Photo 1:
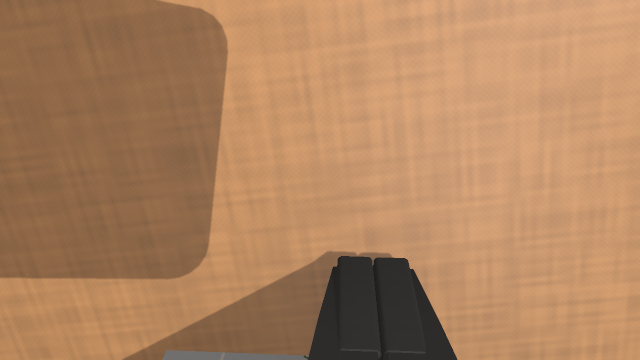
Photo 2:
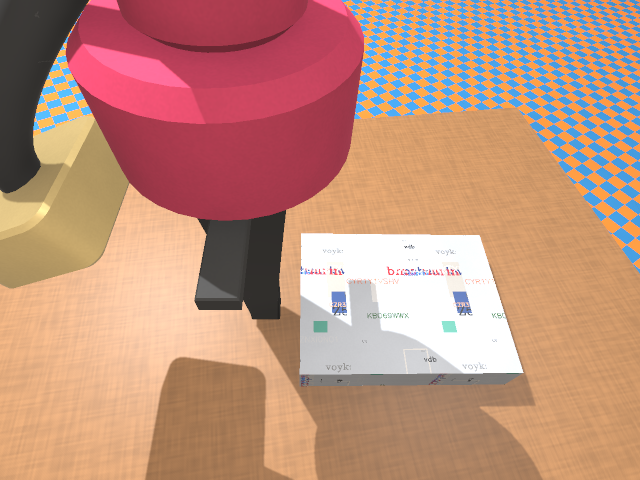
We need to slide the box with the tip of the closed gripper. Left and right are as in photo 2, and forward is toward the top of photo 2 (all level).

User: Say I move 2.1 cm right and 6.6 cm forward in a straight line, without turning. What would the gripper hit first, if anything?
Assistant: The box
